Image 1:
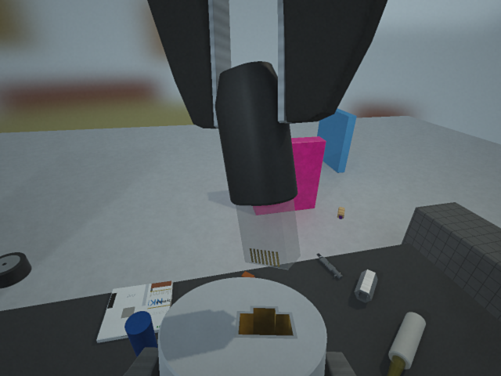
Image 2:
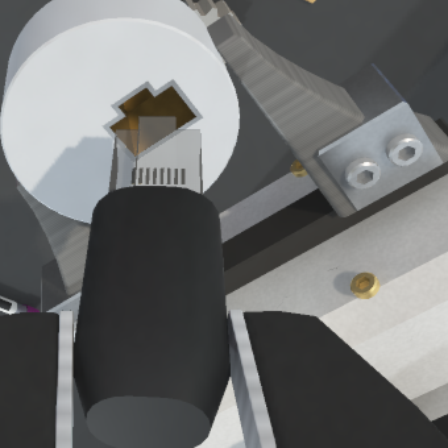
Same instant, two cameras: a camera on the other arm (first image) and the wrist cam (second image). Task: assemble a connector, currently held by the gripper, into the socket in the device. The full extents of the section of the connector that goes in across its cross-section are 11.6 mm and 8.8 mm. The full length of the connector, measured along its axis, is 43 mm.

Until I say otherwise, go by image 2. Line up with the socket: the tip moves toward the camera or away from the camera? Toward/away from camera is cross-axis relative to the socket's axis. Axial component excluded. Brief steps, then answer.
Image 2: tip at [158, 147], socket at [152, 121]
Image 1: tip at [272, 260], socket at [265, 324]
Let g be the gap along the axis, d the offset away from image 2's camera, and s the offset to the right in image 2
s ≈ 0.0 mm
In image 2 it looks 3.7 mm out along the axis: 0.51 g + 0.86 d = 3.7
In image 1 it looks 13.5 mm out along the axis: 0.79 g - 0.58 d - 0.22 s = 13.5
Solving: g = 14.1 mm, d = -4.1 mm
Answer: away
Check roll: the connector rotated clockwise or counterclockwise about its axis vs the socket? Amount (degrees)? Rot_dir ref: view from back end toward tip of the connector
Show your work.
Across its tip, its midline runs from [117, 147] to [200, 148]
Matched to the socket, that would run from [124, 165] to [193, 129]
So it's rolled about 33° clockwise
Answer: clockwise, 33°
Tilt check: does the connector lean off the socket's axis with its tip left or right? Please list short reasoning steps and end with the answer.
Tip at [158, 147]
30 mm back along its center line: [151, 316]
If it were straight, that would be at [191, 298]
The difference has a component of 42.3 px left
At about 9.45 px/mm, that's 42.3 / 9.45 = 4.5 mm
Its back end leans asin(4.5 / 30) = 9° that way, so its tip points right
Answer: right
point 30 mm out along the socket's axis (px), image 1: [268, 198]
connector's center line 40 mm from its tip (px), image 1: [247, 84]
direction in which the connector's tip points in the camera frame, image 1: [0.15, 0.98, 0.16]
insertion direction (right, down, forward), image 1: [-0.01, 0.98, 0.18]
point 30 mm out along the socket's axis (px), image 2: [178, 241]
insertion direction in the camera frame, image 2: [-0.03, -0.51, 0.86]
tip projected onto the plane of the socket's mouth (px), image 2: [147, 100]
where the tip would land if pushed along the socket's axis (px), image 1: [271, 313]
